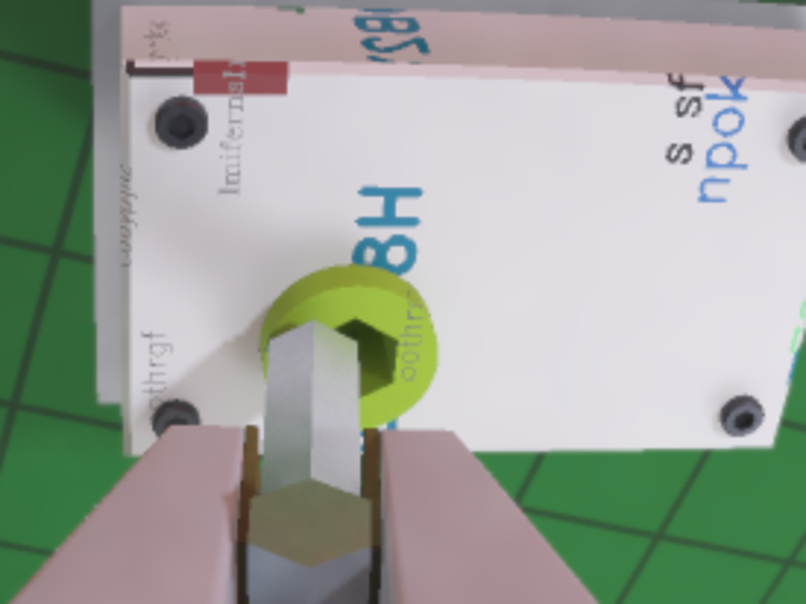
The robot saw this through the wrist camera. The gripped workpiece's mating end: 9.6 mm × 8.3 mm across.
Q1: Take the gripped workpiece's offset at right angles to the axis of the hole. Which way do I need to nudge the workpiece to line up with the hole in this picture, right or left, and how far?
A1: Right, 3.6 mm
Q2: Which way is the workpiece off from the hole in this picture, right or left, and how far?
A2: Left, 3.6 mm
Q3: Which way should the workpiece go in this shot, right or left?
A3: It should go right.
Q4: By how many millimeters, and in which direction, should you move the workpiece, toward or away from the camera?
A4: 2.9 mm away from the camera
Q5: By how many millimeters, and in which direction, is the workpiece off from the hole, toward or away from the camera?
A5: 2.9 mm toward the camera
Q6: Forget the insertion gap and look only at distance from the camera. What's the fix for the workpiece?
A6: Move it away from the camera.
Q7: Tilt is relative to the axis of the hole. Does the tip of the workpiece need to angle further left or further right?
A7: Further left
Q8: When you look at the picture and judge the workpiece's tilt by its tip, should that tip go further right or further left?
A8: The tip should go further left.
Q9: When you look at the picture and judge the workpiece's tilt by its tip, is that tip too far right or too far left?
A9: The tip is too far right.
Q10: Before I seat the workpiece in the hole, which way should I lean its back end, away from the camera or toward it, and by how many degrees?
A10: Away from the camera, by 2 degrees.
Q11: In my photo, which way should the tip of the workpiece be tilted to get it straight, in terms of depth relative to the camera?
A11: Toward the camera
